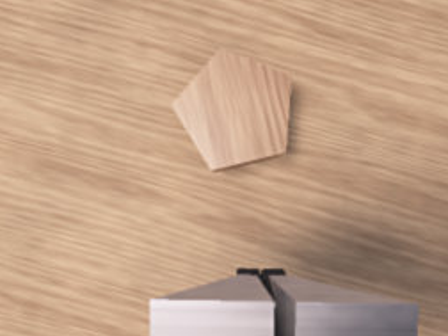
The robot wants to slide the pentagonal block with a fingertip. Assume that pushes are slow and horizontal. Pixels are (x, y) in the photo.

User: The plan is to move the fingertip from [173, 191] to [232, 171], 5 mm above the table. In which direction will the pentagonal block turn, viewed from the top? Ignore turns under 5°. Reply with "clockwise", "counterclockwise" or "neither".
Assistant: counterclockwise
